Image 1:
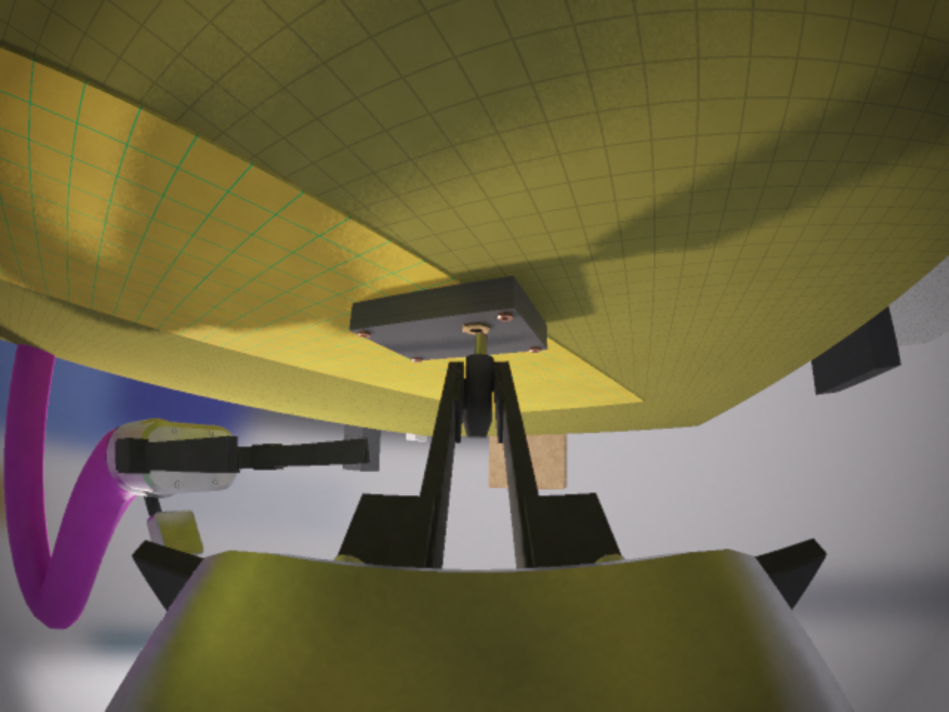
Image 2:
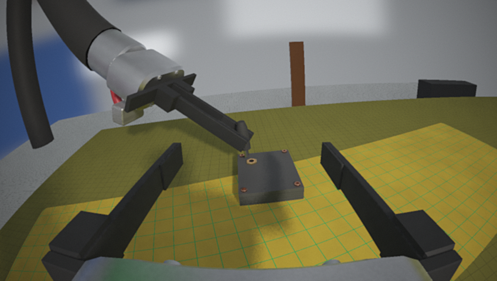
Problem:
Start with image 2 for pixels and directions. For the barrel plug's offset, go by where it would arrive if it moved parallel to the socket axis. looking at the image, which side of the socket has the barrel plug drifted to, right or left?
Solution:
left
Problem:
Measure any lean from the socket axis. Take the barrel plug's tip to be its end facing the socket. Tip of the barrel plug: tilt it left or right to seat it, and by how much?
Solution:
Left by 4°
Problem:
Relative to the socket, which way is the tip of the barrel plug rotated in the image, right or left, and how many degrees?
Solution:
Right, 4 degrees
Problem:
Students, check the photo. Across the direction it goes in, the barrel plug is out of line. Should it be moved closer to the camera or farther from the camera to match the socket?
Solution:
Closer
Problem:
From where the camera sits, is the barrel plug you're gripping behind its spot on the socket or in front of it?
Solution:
Behind
